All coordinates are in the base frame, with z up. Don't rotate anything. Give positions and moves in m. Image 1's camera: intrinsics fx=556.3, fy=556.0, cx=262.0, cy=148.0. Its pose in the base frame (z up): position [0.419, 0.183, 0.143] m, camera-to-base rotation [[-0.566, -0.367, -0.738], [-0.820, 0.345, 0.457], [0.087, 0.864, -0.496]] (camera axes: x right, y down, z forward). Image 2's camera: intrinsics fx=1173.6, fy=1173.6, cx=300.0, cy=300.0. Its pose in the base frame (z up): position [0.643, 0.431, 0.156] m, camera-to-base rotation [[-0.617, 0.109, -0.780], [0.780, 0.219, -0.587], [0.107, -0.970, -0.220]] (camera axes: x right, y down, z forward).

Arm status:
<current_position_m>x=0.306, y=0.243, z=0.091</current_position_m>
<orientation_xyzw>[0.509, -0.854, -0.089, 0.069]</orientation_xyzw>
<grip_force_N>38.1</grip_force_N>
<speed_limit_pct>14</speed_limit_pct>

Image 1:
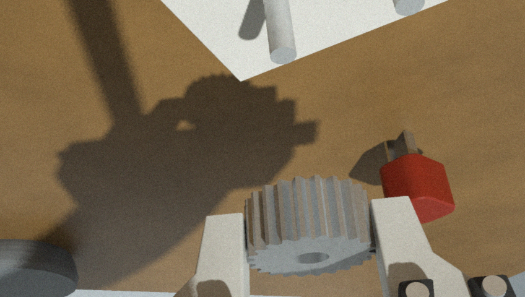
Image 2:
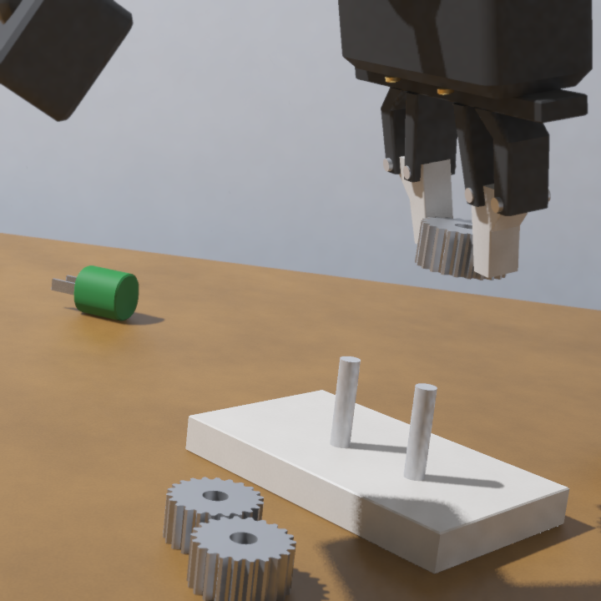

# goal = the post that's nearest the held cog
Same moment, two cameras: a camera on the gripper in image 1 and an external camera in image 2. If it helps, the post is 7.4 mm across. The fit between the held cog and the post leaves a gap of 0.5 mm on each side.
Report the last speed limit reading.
14%
